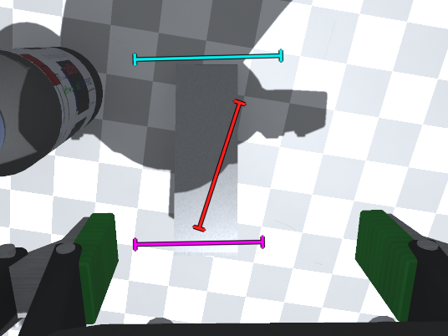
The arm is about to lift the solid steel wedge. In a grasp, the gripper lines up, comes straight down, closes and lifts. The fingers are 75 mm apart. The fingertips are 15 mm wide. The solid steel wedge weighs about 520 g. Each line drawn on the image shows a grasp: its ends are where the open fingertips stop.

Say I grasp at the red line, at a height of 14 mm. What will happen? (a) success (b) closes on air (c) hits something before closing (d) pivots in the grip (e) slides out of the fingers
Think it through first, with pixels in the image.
Open fingertips: (199, 228) and (239, 102)
Way in: a finger hits the solid steel wedge at (199, 251).
Answer: c
